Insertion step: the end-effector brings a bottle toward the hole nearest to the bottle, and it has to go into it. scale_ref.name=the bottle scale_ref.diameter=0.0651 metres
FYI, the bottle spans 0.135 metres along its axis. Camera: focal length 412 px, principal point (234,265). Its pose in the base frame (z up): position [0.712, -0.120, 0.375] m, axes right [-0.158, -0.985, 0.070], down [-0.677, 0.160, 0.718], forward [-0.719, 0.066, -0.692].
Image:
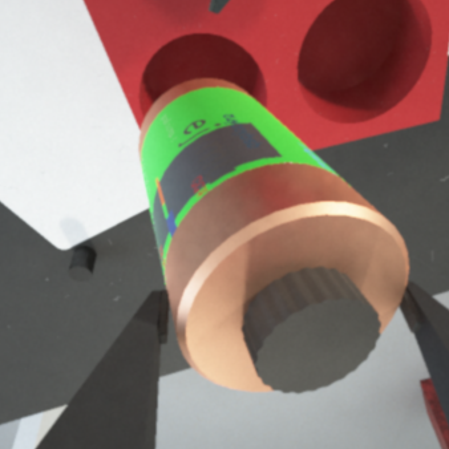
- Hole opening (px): (204,102)
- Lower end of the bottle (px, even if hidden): (205,147)
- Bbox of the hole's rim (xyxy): [139, 33, 267, 158]
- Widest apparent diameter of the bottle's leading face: 124 px
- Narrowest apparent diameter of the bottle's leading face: 117 px
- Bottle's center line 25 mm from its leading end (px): (216,167)
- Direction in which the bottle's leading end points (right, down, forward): [-0.26, -0.58, 0.77]
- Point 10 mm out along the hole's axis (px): (204,111)
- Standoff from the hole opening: 40 mm
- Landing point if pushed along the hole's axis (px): (203,111)
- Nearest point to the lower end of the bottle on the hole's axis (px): (205,139)
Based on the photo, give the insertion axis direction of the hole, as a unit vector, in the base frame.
[0.00, 0.00, -1.00]
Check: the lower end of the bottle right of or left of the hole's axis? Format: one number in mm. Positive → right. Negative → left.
0
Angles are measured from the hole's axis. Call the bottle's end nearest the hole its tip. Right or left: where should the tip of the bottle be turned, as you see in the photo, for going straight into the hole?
right
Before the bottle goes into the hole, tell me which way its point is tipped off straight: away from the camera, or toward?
Away
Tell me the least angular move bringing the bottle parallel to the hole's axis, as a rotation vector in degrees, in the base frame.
[-12, -7, 0]
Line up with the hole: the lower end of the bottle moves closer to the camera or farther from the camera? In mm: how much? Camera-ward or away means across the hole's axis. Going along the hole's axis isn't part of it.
5 mm closer
